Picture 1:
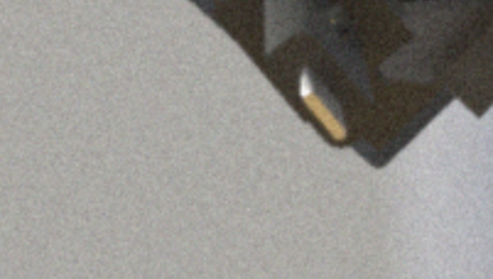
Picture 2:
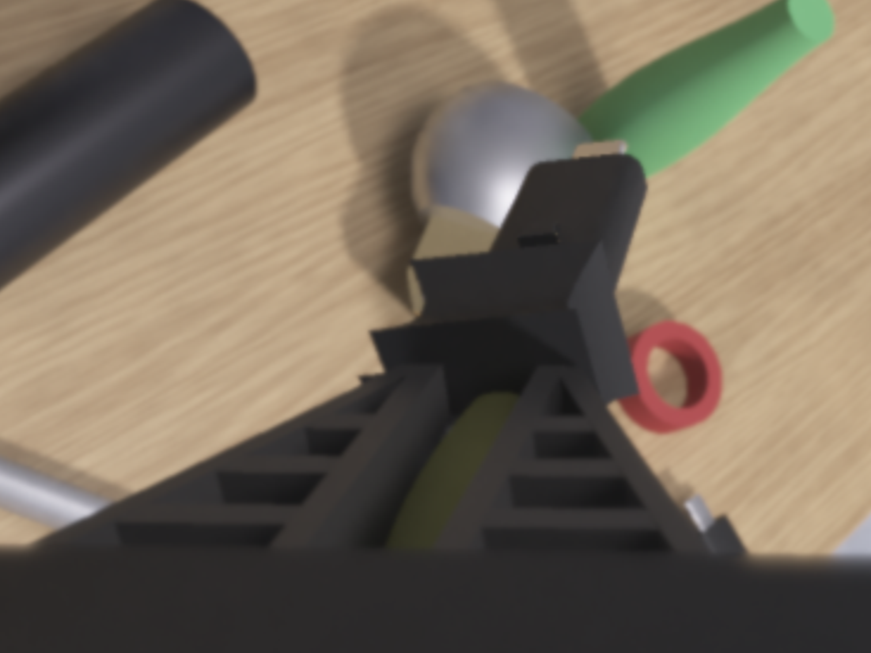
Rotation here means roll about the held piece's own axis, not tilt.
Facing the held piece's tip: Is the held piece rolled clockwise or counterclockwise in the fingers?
Clockwise
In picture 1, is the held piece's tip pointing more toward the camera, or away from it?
Toward
